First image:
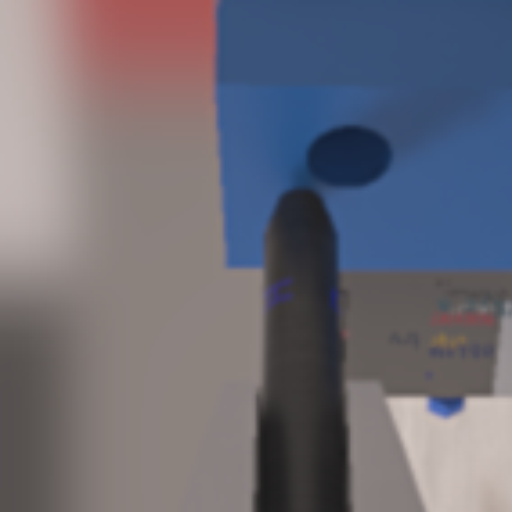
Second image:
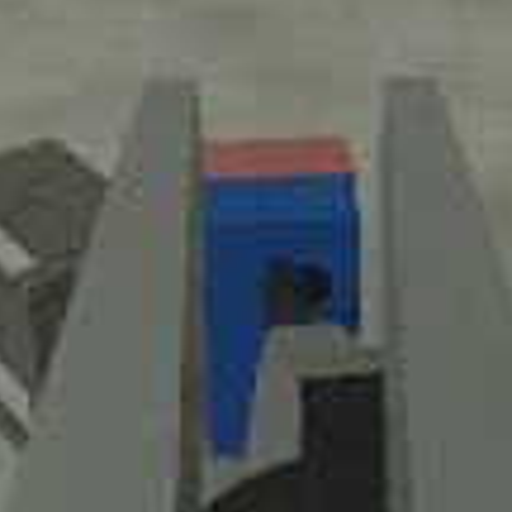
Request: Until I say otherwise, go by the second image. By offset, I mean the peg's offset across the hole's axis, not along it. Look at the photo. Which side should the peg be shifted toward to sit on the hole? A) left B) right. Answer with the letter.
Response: B

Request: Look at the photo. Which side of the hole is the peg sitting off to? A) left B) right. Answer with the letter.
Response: A

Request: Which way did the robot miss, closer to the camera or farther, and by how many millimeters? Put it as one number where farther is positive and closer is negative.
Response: -7.0 mm

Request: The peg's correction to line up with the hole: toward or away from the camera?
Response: Away
